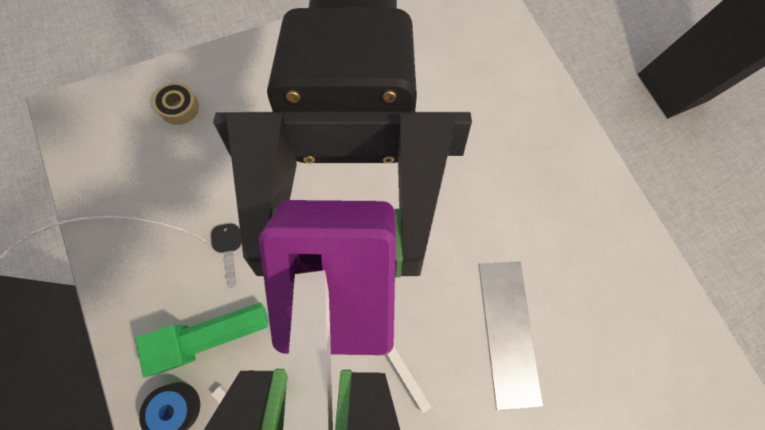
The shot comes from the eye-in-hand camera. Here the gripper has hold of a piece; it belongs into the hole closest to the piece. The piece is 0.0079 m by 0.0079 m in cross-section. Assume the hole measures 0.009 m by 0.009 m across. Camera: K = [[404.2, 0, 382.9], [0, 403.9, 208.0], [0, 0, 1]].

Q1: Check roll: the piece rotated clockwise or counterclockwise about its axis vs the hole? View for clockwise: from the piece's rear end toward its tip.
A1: counterclockwise
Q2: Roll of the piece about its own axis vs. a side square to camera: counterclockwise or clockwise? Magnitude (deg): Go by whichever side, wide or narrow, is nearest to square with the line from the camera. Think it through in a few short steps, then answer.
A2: Across its tip, its midline runs from (297, 285) to (326, 281)
Square to the camera, that would run from (297, 283) to (326, 283)
So it's rolled about 9° counterclockwise
=> 9 deg counterclockwise
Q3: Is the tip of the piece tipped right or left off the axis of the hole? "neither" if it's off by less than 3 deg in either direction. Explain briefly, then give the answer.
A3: Tip at (312, 283)
30 mm back along its center line: (310, 381)
If it were straight, that would be at (285, 367)
The difference has a component of 28.0 px right
At about 4.94 px/mm, that's 28.0 / 4.94 = 5.7 mm
Its rear end leans asin(5.7 / 30) = 11° that way, so its tip points left
=> left
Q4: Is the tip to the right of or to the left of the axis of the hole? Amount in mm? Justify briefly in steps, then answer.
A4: Tip at (312, 283), hole at (305, 268)
Gap along the axis ≈ 3.1 mm
Pushed straight in, it lands at (314, 277)
Its miss has a component of 11.0 px right
Scale that way ≈ 3.67 px/mm
Offset = 11.0 / 3.67 = 3.0 mm
=> 3.0 mm right
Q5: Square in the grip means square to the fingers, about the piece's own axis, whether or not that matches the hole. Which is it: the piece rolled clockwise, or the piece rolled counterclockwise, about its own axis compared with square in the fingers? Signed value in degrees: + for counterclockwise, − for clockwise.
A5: 4
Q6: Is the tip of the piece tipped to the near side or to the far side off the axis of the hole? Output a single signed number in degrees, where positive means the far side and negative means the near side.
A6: -5
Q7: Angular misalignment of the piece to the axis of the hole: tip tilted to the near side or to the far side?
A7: near side
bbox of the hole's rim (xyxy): [287, 254, 322, 282]
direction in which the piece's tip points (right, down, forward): [-0.14, -0.51, 0.85]
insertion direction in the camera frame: [0.01, -0.39, 0.92]
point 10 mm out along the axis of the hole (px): (297, 289)
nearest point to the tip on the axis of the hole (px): (303, 274)
